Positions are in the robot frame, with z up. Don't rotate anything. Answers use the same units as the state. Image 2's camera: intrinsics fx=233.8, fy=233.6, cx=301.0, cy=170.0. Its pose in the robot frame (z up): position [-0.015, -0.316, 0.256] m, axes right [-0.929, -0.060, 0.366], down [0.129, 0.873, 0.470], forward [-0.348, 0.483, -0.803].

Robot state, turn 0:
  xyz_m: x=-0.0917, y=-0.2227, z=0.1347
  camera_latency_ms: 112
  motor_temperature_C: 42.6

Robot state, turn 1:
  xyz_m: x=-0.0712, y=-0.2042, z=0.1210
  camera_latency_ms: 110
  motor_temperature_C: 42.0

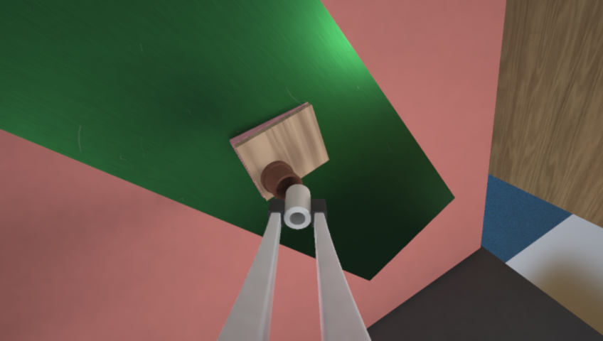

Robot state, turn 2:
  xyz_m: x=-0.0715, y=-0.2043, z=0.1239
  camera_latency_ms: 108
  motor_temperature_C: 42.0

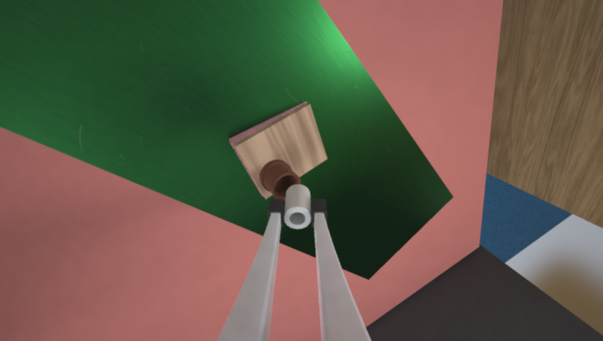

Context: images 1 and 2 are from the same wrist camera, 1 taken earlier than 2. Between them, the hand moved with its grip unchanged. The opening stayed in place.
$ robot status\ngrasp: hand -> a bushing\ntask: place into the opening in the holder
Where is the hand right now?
x=-0.0715, y=-0.2043, z=0.1239
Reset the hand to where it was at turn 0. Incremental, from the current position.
x=-0.0202, y=-0.0184, z=0.0108
